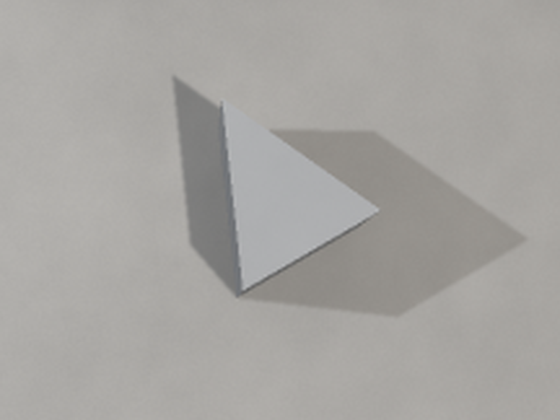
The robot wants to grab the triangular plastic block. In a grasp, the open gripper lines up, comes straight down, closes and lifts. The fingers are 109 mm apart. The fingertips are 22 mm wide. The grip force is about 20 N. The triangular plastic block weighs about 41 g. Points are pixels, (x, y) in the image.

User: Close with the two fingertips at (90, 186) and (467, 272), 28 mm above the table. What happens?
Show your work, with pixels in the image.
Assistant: Way in: clear.
The fingers overlap it by 15 mm from their tips.
Width at the pads: 41 mm
Once gripped, the pads press on it about 10° from head-on.
Weight: about 41 g
Center of mass: (276, 209), 6 mm horizontally from the middle of where it's gripped
The pads can hold that.
Answer: It's held firmly, and lifts cleanly.
